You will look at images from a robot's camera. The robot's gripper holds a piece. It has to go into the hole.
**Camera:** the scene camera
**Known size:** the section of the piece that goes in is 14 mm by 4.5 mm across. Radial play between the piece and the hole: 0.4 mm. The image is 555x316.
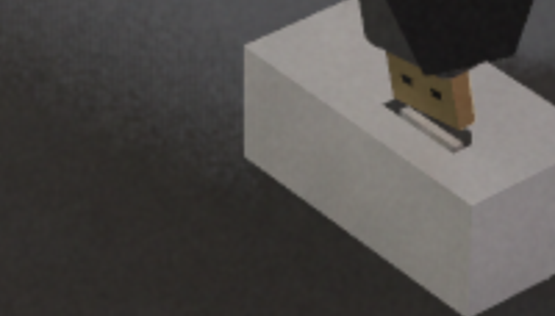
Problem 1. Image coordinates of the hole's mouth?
(431, 121)
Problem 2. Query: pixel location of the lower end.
(439, 108)
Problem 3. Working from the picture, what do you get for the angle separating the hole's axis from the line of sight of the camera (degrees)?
55 deg
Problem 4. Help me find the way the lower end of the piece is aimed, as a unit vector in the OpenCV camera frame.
[0.14, 0.90, 0.42]
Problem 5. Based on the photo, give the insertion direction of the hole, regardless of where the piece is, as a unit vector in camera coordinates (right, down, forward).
[-0.03, 0.87, 0.50]
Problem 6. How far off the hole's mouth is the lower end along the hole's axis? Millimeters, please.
6 mm
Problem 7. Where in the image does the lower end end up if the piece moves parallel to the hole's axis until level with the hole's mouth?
(438, 143)
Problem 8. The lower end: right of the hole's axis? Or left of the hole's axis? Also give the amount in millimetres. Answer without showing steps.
Right, 1 mm
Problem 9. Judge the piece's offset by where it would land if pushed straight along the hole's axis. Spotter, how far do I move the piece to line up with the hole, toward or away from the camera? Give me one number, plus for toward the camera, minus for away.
-5 mm
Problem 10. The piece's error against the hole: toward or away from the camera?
Toward
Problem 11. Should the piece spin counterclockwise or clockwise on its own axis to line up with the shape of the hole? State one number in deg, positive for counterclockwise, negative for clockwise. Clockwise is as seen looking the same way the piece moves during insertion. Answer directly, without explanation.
2
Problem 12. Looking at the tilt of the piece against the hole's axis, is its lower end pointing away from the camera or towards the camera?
Towards
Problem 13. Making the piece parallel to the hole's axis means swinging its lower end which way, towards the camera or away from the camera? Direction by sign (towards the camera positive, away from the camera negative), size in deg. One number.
-5
